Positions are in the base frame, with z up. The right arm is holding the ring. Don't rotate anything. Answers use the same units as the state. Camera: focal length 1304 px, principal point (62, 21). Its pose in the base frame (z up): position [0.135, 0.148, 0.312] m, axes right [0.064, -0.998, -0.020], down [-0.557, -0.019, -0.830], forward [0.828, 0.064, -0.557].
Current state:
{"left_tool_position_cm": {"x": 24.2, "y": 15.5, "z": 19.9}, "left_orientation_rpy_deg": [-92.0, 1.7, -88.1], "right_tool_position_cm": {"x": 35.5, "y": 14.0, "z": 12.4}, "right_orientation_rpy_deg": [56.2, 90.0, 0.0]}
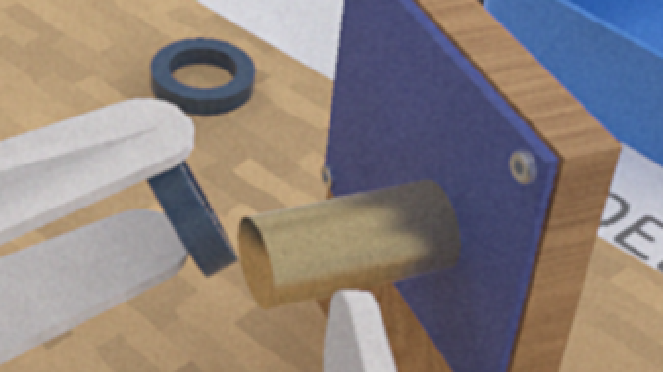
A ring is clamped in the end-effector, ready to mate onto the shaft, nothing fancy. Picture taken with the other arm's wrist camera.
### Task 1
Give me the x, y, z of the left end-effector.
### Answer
{"x": 24.2, "y": 15.5, "z": 19.9}
